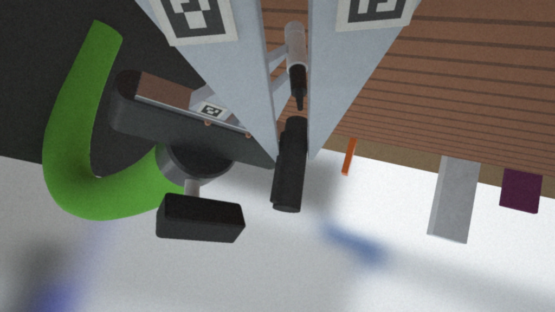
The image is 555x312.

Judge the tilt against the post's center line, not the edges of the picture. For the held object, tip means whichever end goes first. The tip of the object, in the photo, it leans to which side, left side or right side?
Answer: right
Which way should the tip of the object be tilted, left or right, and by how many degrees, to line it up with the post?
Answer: Left, 10 degrees
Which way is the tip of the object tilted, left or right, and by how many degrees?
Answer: Right, 10 degrees
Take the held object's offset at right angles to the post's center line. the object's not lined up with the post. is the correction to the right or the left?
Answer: to the right
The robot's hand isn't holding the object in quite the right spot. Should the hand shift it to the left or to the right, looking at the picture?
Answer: It should shift it to the right.
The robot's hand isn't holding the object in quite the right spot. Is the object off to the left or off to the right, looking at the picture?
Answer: It's off to the left.
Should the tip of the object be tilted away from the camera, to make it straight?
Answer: Yes
